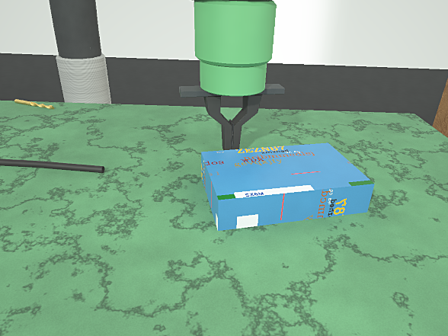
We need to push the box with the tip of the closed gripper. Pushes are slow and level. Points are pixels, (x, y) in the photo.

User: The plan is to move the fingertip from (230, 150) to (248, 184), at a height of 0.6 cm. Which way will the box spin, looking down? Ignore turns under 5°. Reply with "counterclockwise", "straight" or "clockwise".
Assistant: counterclockwise
